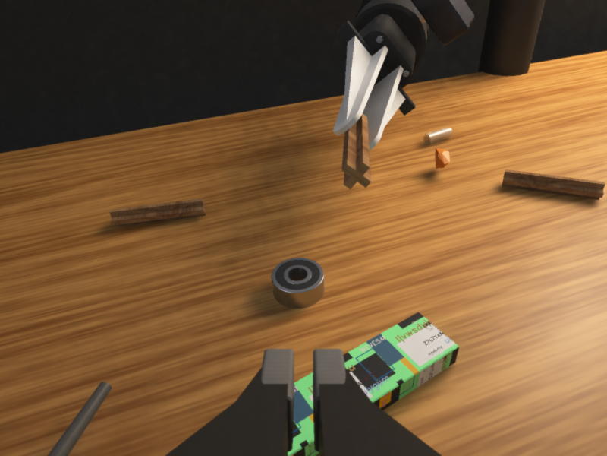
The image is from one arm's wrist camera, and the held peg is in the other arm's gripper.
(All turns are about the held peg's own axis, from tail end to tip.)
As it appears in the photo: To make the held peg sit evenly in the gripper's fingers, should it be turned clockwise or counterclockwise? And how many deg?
clockwise, 12°
